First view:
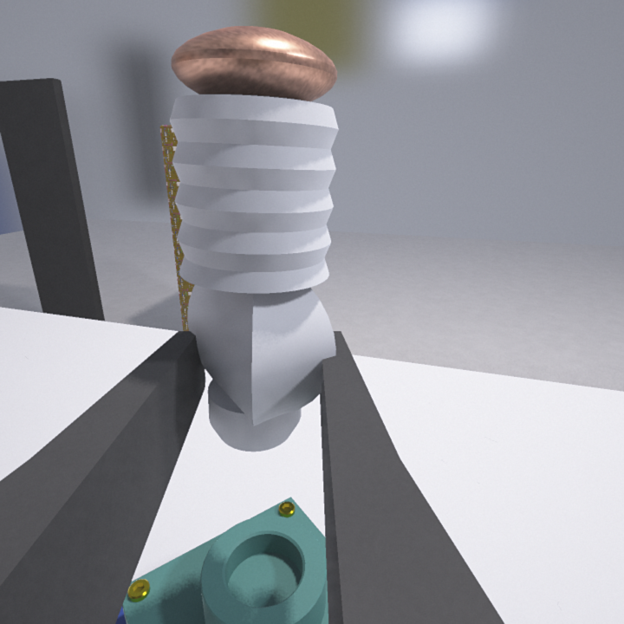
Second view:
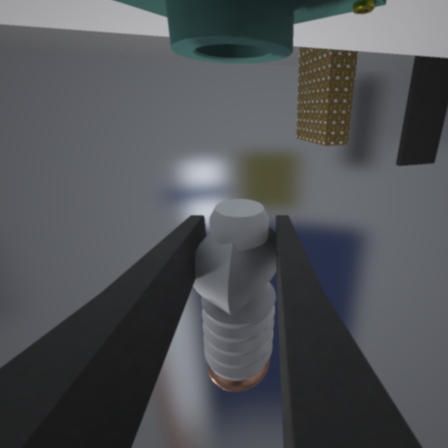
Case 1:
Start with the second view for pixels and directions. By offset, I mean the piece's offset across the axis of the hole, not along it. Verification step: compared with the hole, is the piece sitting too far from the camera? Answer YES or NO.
NO
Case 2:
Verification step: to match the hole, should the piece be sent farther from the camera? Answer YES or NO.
YES
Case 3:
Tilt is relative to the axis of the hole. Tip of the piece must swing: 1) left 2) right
1
